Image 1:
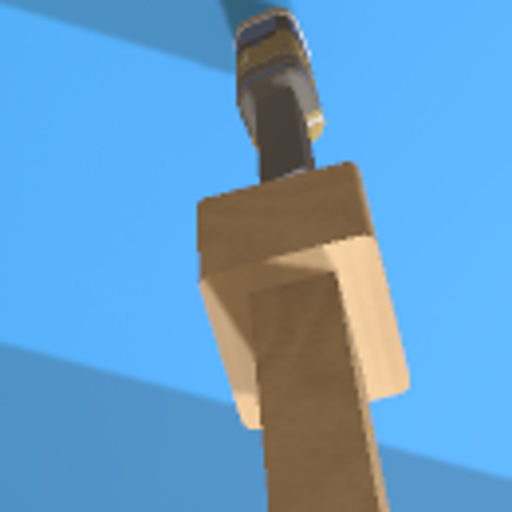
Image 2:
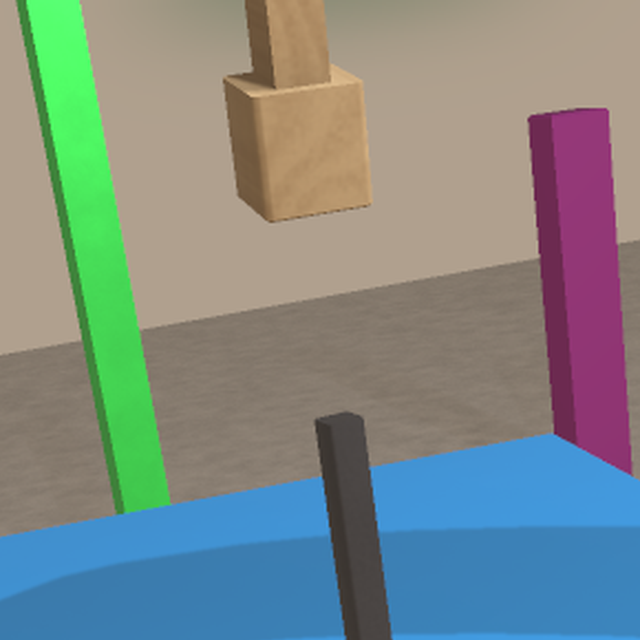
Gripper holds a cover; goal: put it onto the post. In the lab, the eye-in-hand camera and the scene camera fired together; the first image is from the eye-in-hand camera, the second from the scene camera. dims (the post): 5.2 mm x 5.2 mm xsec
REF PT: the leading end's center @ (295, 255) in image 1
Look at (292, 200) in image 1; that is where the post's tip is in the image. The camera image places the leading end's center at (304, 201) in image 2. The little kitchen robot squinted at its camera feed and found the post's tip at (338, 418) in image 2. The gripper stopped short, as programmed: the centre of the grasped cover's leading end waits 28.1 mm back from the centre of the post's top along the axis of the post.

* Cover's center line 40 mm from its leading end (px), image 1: (331, 504)
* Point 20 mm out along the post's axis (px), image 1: (299, 251)
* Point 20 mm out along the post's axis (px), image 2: (317, 266)
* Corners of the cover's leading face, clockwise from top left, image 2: (235, 196), (338, 180), (375, 206), (267, 224)
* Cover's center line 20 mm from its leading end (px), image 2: (287, 36)
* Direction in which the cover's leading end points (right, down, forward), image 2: [0.05, 0.85, 0.53]
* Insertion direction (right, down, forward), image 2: [0.10, 0.92, 0.38]
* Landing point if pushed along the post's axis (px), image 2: (333, 415)
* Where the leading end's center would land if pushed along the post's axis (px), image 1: (287, 183)
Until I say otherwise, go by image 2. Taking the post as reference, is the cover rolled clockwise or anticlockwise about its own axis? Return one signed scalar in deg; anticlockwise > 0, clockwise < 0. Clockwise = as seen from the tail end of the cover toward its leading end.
-8
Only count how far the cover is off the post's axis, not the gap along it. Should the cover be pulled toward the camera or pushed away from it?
pulled
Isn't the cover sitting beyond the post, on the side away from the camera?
Yes
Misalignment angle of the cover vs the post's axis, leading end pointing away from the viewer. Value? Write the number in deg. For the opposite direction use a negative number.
10
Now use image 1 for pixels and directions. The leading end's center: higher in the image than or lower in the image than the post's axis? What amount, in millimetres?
Higher, 1.7 mm
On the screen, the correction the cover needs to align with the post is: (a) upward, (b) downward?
(b) downward
